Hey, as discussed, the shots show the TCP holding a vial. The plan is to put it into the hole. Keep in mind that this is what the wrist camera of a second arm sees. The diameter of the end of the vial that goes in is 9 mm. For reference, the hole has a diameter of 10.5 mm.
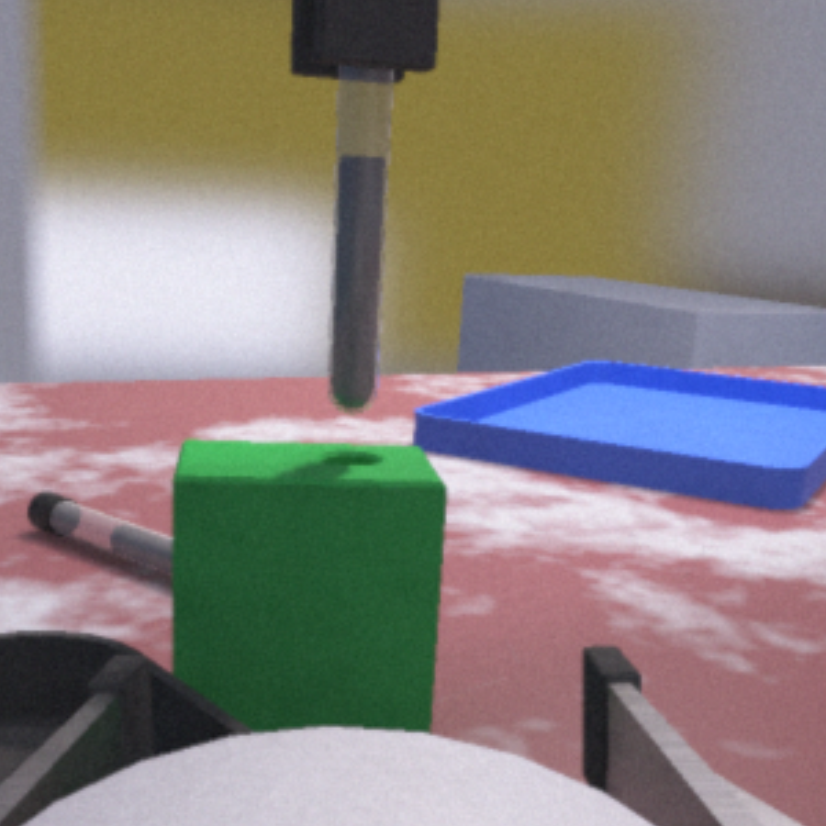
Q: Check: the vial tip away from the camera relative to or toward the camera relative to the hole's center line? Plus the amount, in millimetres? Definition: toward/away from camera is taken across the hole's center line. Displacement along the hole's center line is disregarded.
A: Unclear from this view: probably between 2.0 mm toward and 8.0 mm away. A closer look or another angle would help.

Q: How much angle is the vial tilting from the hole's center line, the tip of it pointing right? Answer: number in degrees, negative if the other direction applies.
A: 0

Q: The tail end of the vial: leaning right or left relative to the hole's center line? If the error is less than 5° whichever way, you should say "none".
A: none

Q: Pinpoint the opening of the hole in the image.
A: x=350, y=457

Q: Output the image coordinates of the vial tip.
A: x=351, y=413

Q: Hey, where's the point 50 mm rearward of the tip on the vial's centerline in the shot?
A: x=364, y=115

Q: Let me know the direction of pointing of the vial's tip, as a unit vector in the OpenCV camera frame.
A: [-0.05, 0.96, 0.26]

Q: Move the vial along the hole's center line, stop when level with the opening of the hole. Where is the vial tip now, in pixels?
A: x=349, y=457

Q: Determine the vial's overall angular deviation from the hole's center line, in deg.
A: 0°
